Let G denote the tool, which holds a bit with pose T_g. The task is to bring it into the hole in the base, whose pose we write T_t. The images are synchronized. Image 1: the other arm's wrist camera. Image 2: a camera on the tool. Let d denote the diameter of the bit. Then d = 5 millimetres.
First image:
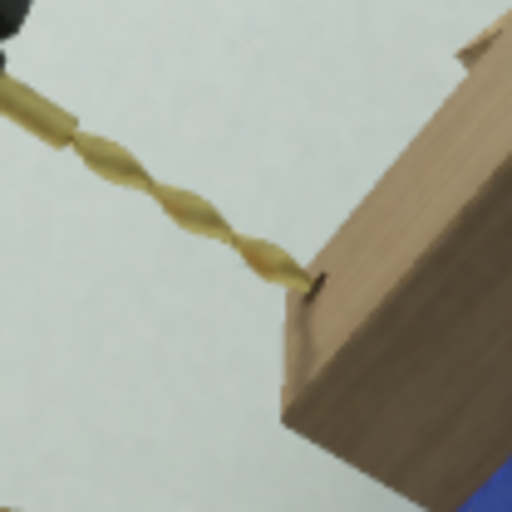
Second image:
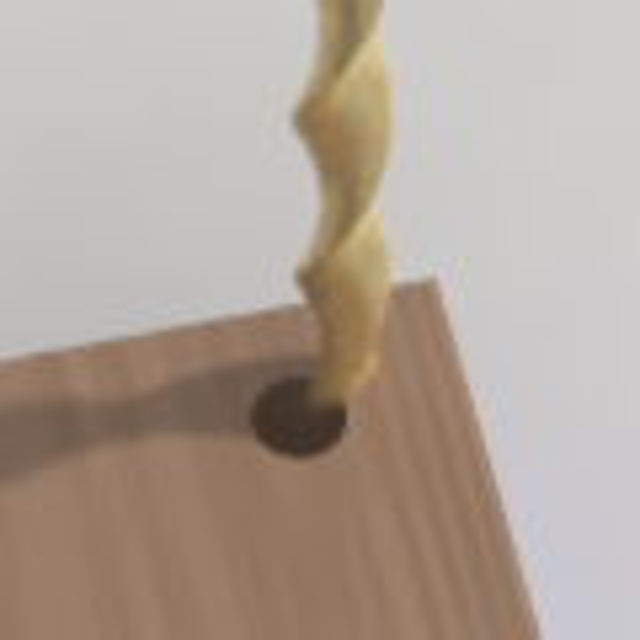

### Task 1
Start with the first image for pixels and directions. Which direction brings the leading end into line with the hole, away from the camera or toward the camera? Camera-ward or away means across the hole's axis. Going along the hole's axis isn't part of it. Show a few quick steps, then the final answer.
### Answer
The first image: leading end at (307, 285), hole at (314, 288)
The second image: leading end at (341, 382), hole at (299, 417)
Let g be the gap along the axis, d the offset away from the first image's camera, and s the offset downward in the first image
s ≈ 0.3 mm
In the first image it looks 1.1 mm out along the axis: 0.96 g + 0.29 d = 1.1
In the second image it looks 2.3 mm across the axis (right is positive): 0.79 d - 0.61 s = 2.3
Solving: g = 0.2 mm, d = 3.1 mm
Answer: toward
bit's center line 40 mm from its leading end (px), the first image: (47, 121)
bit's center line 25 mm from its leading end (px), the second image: (341, 74)
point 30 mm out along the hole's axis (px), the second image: (291, 41)
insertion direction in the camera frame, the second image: [0.00, 0.39, 0.92]
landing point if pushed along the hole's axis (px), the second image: (341, 383)
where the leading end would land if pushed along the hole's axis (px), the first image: (307, 286)

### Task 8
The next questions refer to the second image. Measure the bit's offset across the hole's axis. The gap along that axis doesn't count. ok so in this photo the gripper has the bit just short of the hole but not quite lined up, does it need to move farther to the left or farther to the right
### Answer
farther to the left

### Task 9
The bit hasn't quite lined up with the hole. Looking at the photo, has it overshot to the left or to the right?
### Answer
It has overshot to the right.
